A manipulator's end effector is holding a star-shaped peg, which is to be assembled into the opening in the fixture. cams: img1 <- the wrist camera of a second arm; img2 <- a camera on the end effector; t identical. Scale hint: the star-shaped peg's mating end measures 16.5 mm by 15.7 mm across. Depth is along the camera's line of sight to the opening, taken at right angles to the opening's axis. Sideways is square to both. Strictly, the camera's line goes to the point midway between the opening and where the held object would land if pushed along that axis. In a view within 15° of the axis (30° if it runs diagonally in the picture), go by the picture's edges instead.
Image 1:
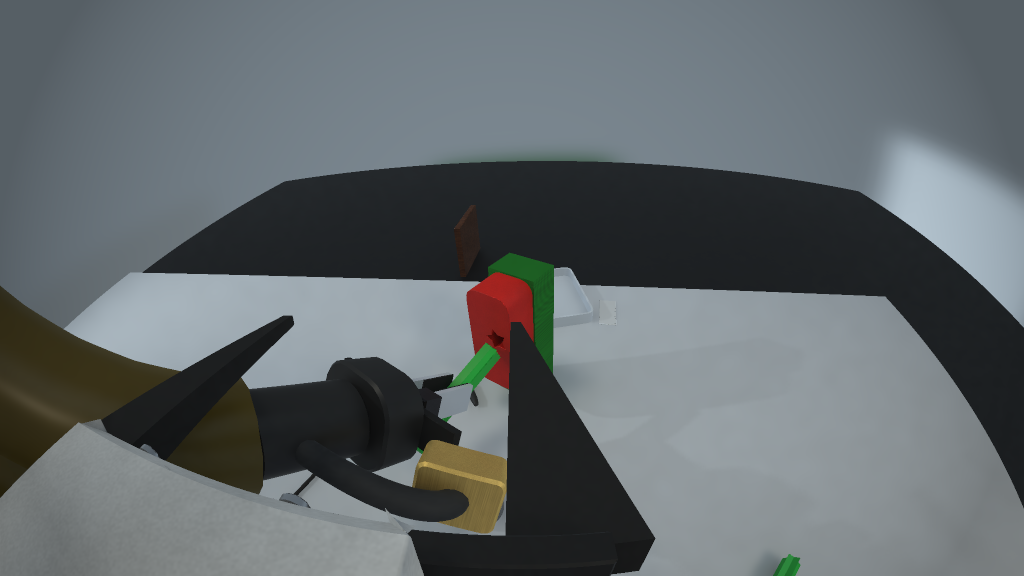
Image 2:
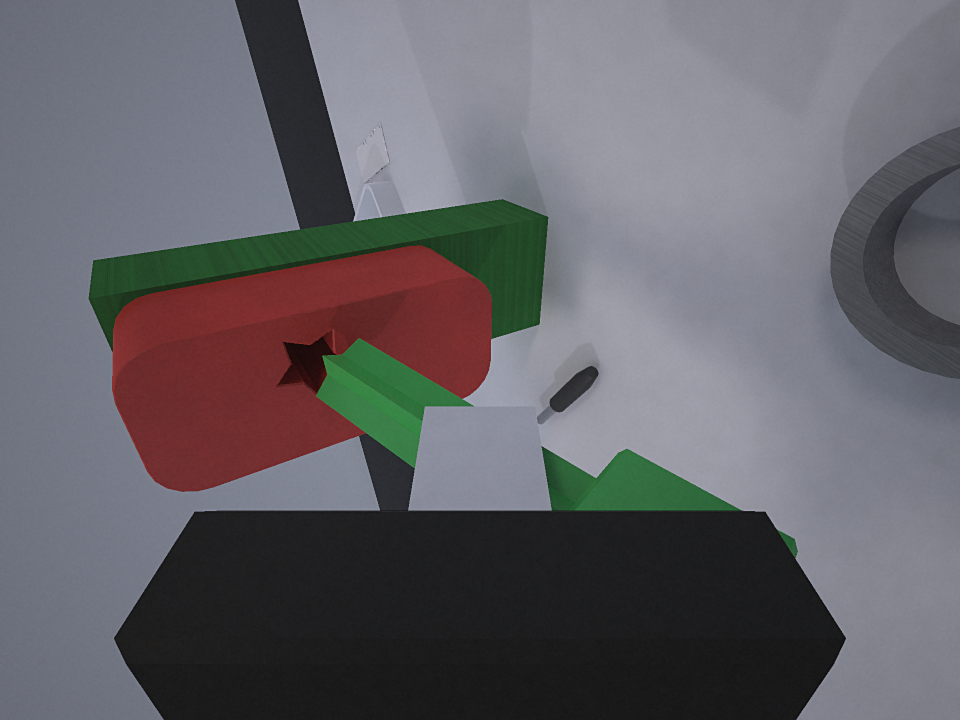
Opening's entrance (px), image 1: (496, 340)
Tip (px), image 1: (492, 349)
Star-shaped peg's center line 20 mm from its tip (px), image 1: (475, 369)
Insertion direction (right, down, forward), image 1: [0.59, -0.46, 0.67]
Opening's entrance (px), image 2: (314, 364)
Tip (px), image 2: (342, 369)
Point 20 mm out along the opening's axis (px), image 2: (341, 407)
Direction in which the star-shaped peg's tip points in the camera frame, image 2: [-0.77, -0.40, 0.50]
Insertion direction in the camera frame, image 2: [-0.53, -0.45, 0.72]
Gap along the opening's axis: 6 mm
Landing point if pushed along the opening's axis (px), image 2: (334, 359)
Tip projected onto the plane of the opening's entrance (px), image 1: (496, 345)
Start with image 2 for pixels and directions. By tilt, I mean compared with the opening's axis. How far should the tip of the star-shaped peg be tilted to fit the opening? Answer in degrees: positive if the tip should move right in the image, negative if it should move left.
+16°
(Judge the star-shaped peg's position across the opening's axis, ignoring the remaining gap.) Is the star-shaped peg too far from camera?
Yes
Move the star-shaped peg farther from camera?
No
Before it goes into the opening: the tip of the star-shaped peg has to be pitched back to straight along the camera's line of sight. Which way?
Away from the lens
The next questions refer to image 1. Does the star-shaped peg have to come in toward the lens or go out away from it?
in
